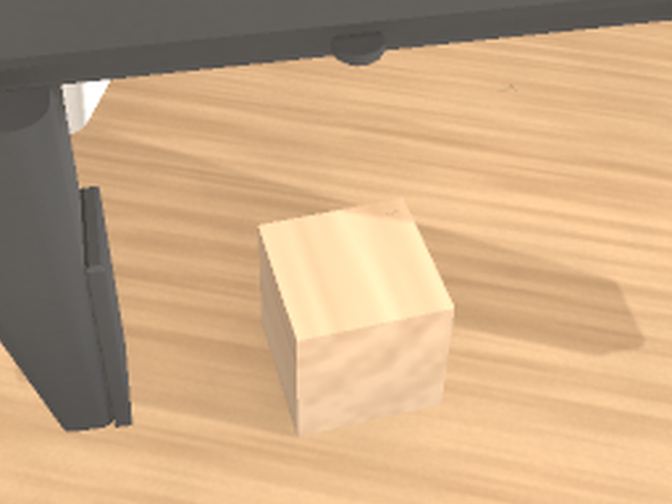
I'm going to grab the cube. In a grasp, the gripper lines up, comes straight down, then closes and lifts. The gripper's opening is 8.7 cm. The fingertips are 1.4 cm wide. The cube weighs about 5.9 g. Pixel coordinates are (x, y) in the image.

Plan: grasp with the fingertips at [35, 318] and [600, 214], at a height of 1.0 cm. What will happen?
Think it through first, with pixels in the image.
Way in: clear.
The fingers overlap it by 1.2 cm from their tips.
Width at the pads: 2.1 cm
Once gripped, the pads press on it head-on.
Weight: about 5.9 g
Center of mass: [350, 316], 0.9 cm horizontally from the middle of where it's gripped
The pads can hold that.
Answer: It's held firmly, and lifts cleanly.
